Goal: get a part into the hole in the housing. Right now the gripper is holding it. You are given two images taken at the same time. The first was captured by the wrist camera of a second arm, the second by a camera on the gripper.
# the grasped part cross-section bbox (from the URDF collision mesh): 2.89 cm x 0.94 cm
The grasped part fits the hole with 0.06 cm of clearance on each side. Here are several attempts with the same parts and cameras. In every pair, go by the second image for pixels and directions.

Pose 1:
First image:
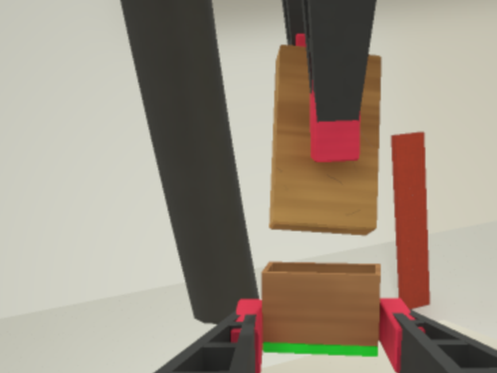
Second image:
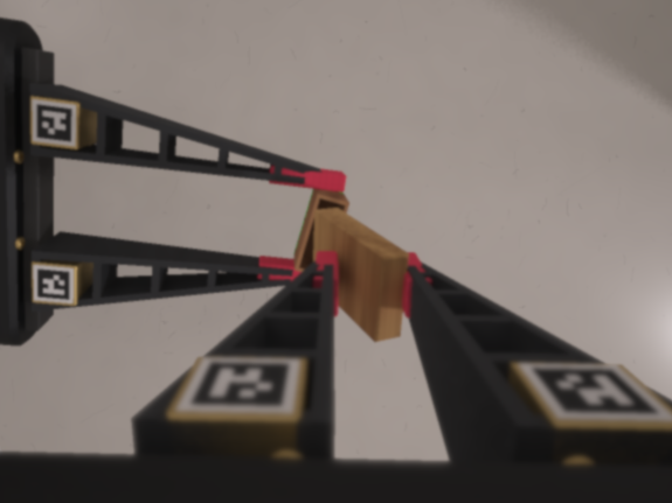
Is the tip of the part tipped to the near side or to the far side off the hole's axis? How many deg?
12° to the near side

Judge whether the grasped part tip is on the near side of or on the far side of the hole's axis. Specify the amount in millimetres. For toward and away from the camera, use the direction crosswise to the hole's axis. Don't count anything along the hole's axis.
0.0 mm

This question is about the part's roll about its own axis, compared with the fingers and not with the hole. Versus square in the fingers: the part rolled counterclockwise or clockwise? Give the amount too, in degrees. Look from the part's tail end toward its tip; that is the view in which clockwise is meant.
2° clockwise

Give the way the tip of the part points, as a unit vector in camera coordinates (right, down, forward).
[-0.42, -0.35, 0.84]

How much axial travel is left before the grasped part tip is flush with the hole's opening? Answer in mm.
11.0 mm

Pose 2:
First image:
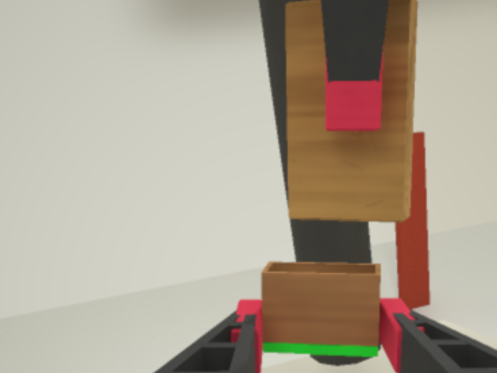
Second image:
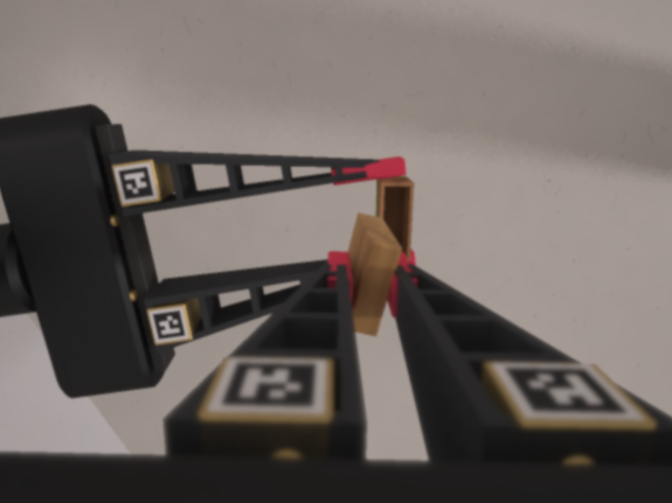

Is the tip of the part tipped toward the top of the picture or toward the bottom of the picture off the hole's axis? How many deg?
0°

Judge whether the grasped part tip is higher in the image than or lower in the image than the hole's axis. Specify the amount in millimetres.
7.8 mm lower

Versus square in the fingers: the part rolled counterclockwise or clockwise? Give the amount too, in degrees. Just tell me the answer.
13° clockwise

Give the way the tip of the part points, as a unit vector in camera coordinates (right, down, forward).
[-0.01, -0.24, 0.97]

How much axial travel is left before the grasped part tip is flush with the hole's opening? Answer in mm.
16.7 mm

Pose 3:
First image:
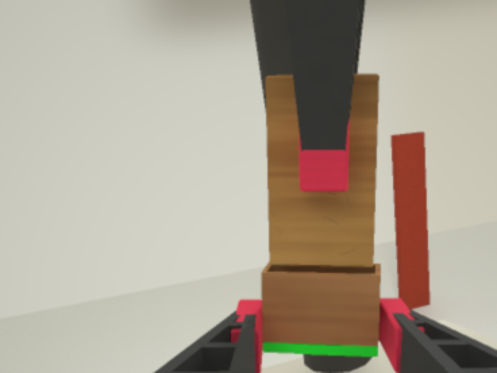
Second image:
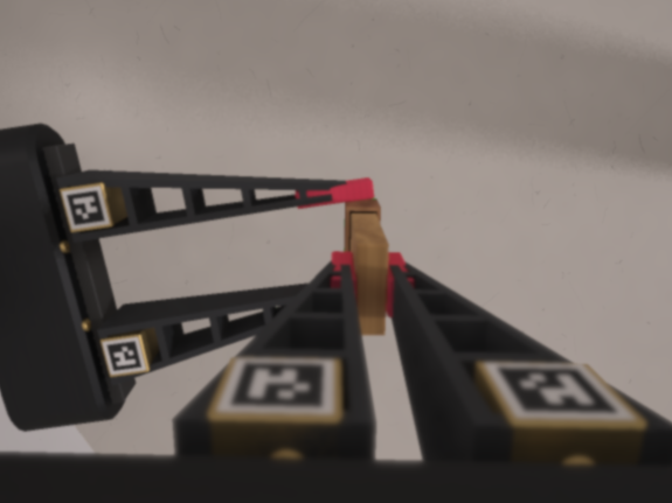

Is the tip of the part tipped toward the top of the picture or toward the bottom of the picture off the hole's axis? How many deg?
0°

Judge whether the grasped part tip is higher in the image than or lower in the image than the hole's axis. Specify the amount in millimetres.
0.0 mm

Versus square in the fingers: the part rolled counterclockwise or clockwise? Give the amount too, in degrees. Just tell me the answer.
0°

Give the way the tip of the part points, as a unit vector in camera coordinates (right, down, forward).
[0.02, -0.25, 0.97]

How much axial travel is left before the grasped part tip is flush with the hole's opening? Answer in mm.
1.5 mm

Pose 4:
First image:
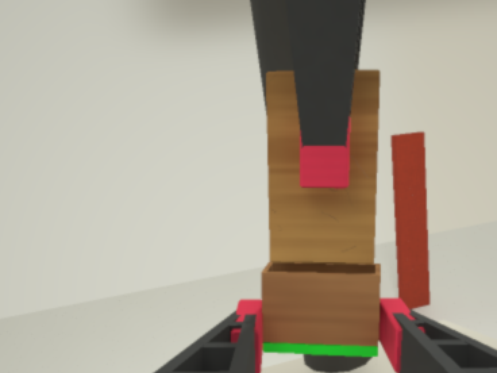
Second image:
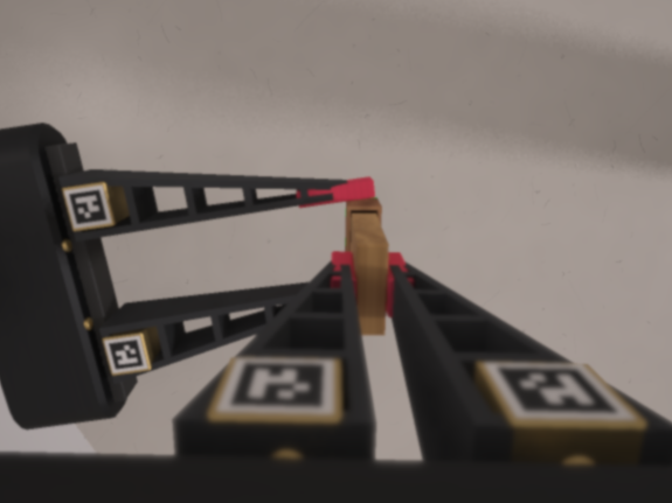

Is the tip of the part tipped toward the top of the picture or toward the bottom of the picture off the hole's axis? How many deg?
0°

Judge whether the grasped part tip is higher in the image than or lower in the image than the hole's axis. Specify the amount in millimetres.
0.2 mm lower

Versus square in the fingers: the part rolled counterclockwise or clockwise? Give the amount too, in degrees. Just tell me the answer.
0°

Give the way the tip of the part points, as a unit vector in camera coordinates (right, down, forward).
[0.02, -0.25, 0.97]

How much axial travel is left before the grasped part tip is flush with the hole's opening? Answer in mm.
2.4 mm
